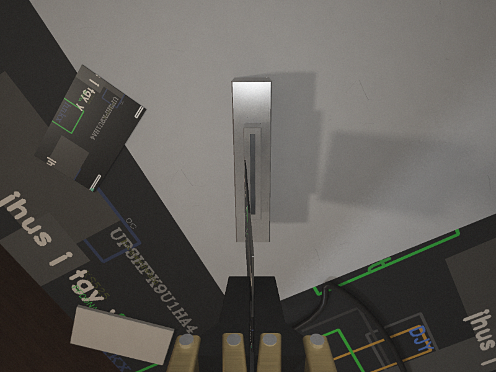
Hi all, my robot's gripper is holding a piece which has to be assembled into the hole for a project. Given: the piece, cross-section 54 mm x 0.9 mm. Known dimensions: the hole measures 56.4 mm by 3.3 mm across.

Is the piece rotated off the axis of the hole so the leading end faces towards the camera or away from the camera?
Towards
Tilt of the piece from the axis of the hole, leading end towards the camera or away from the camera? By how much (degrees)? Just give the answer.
7 deg towards
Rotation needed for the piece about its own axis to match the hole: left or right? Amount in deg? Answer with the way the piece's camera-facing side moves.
1 deg left
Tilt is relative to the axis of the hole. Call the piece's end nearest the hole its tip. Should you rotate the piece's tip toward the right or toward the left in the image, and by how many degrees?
Toward the right, 3°
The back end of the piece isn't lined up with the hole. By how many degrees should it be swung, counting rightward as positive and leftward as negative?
-3°
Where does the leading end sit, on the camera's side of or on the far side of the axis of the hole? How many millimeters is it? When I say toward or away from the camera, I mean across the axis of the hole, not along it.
10 mm to the far side
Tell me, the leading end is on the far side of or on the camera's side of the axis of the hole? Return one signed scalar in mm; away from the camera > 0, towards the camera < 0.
10
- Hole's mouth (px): [252, 176]
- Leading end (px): [245, 199]
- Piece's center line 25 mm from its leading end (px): [246, 221]
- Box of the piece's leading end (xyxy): [244, 161, 246, 232]
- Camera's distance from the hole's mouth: 21.8 cm
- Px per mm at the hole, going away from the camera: 1.4
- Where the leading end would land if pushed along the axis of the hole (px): [245, 190]
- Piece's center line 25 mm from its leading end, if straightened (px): [244, 217]
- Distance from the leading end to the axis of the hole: 11 mm
